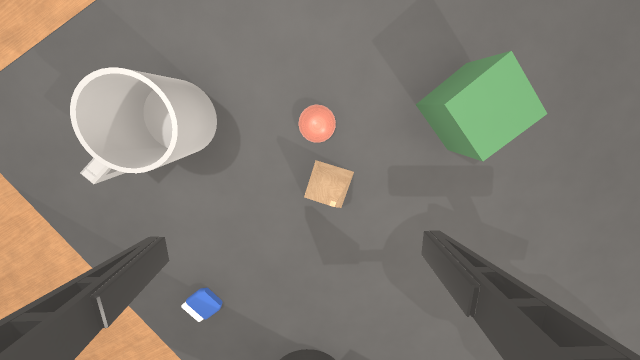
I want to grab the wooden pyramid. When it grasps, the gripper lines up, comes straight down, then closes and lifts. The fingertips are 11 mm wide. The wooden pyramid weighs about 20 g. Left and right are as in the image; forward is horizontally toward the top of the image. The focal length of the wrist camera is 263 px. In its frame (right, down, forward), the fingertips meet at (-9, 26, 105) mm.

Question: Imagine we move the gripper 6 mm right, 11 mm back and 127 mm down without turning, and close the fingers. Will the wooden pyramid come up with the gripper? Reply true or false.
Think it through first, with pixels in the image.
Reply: Open fingertips: (254, 183) and (369, 181)
Their height above the table: 36 mm
Way in: clear.
The fingers overlap it by 8 mm from their tips.
They only catch its edge, so the first finger pushes it aside.
Answer: false

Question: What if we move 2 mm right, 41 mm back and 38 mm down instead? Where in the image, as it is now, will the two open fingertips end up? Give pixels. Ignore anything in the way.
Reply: (218, 277) and (392, 272)

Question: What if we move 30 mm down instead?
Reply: (199, 217) and (398, 213)

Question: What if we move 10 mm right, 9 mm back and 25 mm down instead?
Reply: (216, 239) and (418, 234)

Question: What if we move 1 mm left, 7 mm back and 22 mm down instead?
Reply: (191, 237) and (400, 232)

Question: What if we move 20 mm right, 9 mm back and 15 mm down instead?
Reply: (231, 249) and (448, 244)

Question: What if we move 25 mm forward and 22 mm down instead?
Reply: (184, 172) and (408, 168)

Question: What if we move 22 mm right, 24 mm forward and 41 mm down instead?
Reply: (244, 166) and (436, 163)

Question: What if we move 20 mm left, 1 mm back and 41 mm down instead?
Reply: (171, 211) and (356, 208)
